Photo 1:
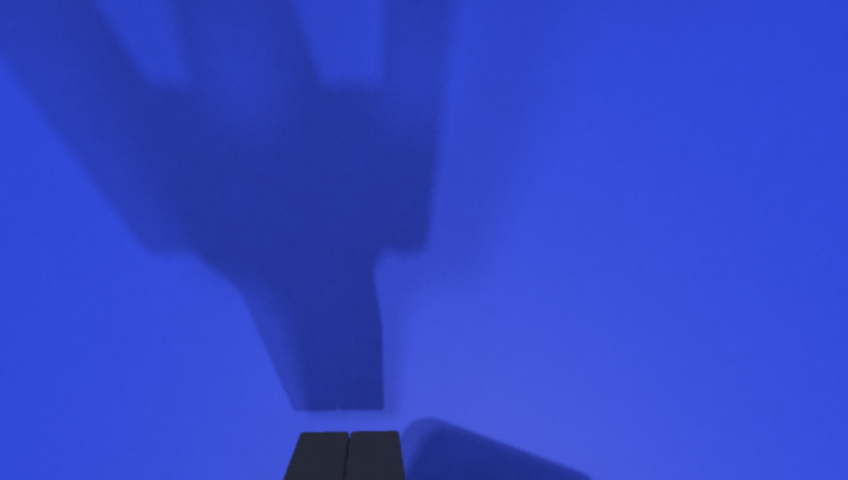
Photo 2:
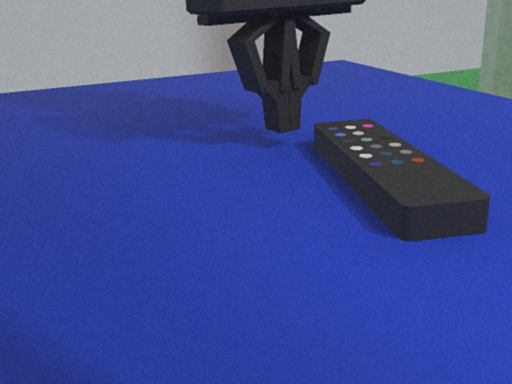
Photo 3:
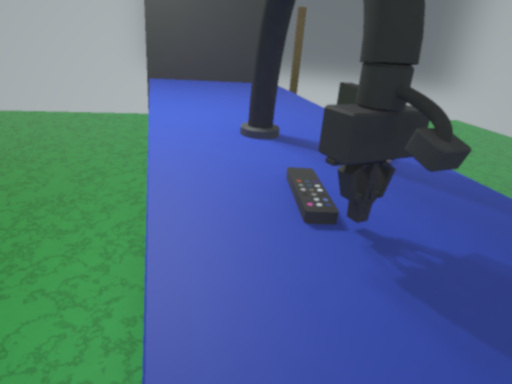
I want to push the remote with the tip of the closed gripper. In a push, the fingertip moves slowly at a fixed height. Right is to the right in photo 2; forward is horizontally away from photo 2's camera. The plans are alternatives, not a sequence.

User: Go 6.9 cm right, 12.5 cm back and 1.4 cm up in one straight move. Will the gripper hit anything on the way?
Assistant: Yes.

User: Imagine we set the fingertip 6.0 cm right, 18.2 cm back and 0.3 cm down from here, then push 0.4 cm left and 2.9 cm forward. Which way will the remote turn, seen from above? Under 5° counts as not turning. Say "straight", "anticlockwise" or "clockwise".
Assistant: straight

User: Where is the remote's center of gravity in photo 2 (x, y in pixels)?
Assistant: (382, 166)

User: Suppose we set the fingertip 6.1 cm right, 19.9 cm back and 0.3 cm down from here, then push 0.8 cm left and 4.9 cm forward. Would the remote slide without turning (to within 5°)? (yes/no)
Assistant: yes

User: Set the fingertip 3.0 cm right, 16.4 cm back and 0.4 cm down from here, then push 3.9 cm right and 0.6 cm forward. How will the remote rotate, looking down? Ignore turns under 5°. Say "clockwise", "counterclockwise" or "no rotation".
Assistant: counterclockwise

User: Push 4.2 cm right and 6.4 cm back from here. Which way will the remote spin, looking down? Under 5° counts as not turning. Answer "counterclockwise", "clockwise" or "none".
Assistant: clockwise

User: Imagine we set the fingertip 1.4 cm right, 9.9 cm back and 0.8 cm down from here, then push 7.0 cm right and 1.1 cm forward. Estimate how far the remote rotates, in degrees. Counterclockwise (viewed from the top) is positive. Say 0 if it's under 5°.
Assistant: 38

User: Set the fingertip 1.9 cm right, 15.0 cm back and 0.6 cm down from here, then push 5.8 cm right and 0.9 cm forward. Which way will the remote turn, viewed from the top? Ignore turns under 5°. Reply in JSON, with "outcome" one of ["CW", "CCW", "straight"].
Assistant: {"outcome": "CCW"}
